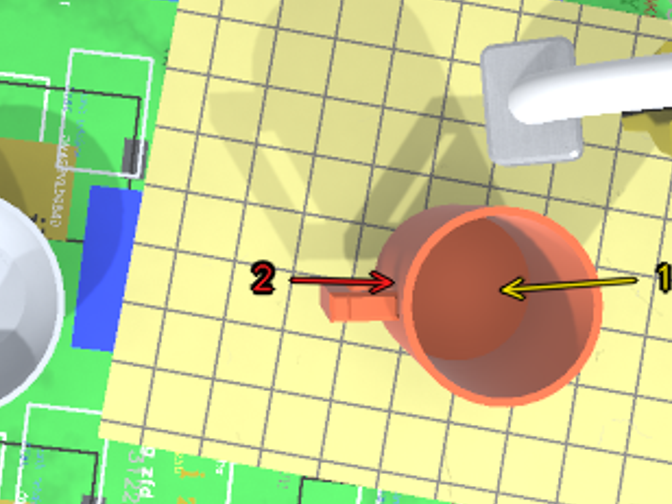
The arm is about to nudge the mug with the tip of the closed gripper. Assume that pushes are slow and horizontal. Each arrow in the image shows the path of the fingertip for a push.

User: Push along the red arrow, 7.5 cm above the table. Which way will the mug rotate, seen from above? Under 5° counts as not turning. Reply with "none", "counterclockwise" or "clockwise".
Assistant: none
